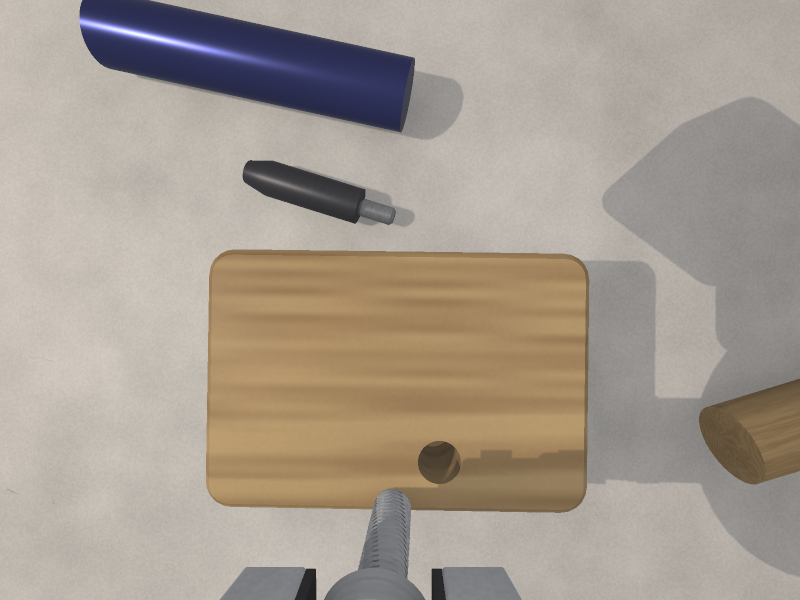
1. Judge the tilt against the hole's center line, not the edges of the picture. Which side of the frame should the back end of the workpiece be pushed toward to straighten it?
Right
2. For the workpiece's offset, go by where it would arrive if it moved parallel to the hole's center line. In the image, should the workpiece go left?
No
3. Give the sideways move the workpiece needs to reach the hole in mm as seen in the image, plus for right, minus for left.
+10.3 mm
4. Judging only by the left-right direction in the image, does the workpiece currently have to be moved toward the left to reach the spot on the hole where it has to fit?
No
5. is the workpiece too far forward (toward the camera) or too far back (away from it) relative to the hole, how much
too far back, 8.6 mm
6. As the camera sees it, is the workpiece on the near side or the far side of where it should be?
the far side
